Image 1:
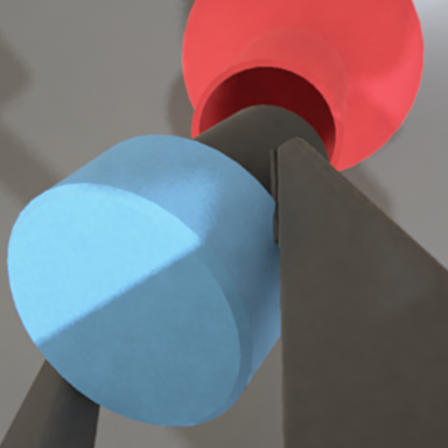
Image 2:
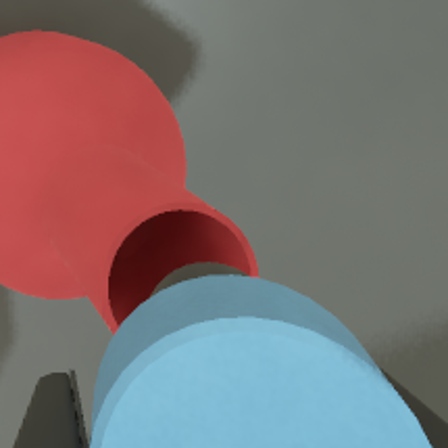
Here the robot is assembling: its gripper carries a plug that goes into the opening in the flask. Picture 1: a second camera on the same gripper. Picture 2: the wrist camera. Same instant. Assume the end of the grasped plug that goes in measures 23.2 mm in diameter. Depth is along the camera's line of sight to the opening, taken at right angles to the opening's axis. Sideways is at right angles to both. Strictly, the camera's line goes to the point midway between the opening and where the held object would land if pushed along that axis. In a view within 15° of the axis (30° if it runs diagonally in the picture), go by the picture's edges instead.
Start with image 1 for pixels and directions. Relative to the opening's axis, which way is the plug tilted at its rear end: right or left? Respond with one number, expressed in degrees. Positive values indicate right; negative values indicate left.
-13
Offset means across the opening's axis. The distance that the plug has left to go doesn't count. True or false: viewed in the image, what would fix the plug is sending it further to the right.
False
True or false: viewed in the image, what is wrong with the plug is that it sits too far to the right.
True
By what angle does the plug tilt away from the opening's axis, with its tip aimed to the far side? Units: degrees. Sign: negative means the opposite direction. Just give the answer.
-13
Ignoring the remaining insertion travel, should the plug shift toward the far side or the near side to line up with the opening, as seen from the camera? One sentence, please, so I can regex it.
It should shift toward the near side.
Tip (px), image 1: (271,164)
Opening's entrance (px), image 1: (266,135)
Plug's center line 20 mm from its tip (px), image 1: (216,219)
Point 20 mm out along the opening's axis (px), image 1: (251,169)
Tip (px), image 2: (212,332)
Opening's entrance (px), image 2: (180,285)
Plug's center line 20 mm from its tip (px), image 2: (229,389)
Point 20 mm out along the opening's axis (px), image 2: (236,341)
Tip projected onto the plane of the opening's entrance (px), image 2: (184,302)
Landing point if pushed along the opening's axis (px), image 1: (278,146)
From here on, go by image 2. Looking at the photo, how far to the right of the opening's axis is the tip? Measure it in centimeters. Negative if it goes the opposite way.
+0.06
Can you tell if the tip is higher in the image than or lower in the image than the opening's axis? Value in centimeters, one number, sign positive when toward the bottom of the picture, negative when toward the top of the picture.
+0.27
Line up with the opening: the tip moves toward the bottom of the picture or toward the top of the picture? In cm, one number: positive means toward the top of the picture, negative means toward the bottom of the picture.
+0.27
